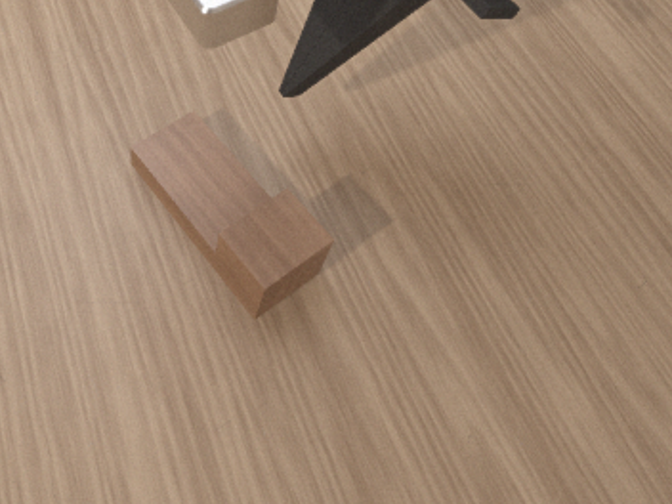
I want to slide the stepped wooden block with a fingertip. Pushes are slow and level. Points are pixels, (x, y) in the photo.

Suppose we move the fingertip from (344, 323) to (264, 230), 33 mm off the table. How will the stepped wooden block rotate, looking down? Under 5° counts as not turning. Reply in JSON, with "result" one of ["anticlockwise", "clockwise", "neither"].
{"result": "neither"}
